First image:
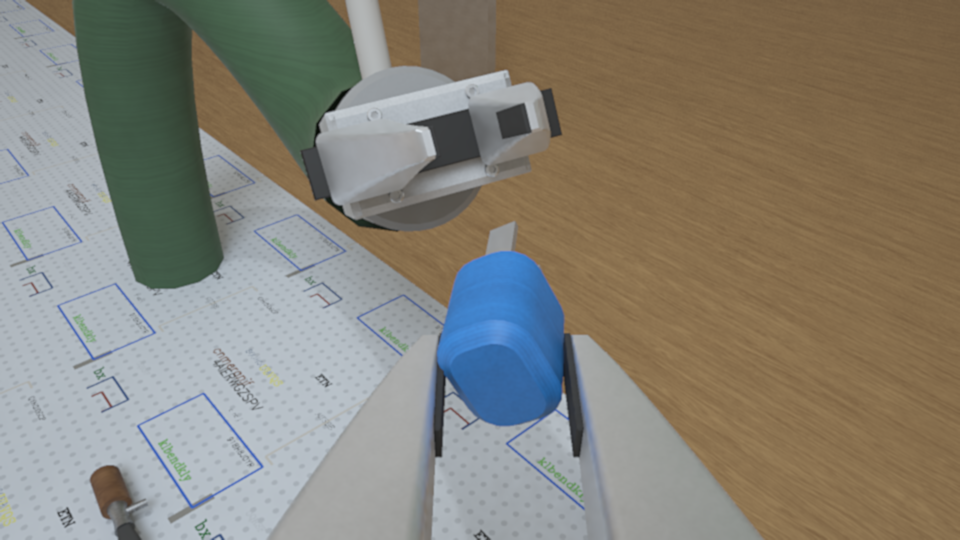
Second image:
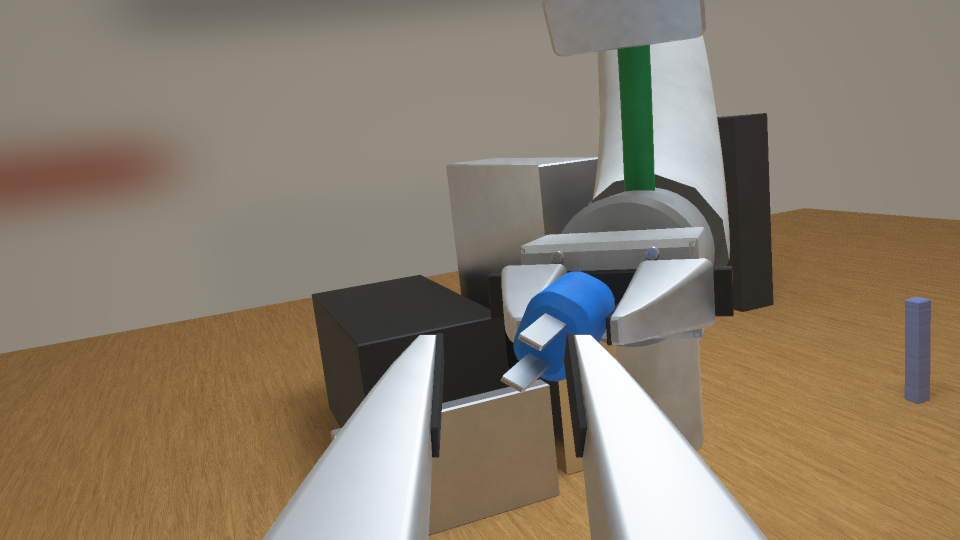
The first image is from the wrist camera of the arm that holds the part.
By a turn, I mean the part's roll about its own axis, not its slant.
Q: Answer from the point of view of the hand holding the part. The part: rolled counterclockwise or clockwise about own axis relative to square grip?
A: counterclockwise
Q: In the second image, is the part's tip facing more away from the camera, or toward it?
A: toward
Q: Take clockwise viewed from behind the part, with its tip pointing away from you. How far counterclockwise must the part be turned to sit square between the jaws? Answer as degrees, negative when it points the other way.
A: -28
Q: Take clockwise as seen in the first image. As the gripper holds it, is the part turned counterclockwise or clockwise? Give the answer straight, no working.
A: counterclockwise
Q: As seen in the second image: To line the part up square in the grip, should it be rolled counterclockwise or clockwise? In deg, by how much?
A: 28° counterclockwise
